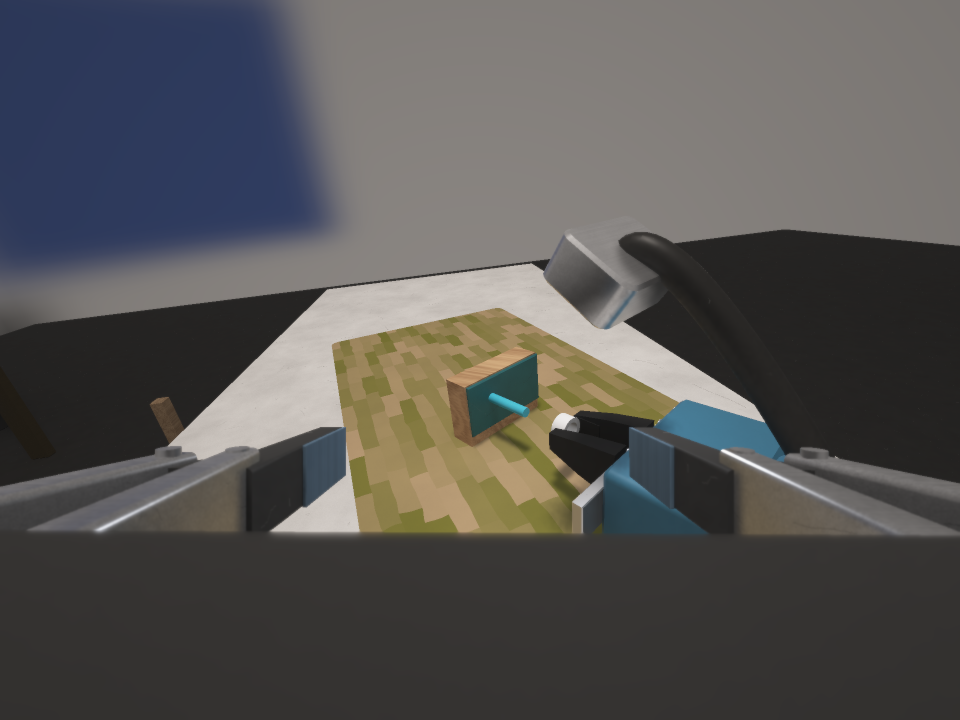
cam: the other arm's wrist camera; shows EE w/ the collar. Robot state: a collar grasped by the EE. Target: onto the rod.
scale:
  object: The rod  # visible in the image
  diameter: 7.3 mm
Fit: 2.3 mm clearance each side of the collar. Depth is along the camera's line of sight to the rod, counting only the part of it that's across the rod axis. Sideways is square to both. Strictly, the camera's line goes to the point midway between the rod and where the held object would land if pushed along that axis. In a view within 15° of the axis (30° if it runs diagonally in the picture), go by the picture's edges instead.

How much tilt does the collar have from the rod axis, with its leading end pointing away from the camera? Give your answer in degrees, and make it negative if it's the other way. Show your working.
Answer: If it were straight, the collar would be seen about 59° from end-on
It's seen about 59° from end-on
Its back end leans 59 - 59 = 0°
Answer: 0
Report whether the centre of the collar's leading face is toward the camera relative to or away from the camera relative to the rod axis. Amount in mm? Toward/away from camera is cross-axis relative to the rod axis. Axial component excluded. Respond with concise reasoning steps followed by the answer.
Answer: Leading end at (559, 425), rod at (526, 412)
Gap along the axis ≈ 30.1 mm
Pushed straight on, it lands at (525, 410)
Its miss has a component of 1.8 px toward the camera
Scale that way ≈ 0.84 px/mm
Offset = 1.8 / 0.84 = 2.1 mm
Answer: Toward, 2.1 mm
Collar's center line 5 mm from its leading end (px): (565, 428)
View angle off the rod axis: 54°
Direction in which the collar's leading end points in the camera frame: [-0.67, -0.24, 0.71]
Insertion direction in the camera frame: [-0.67, -0.24, 0.71]
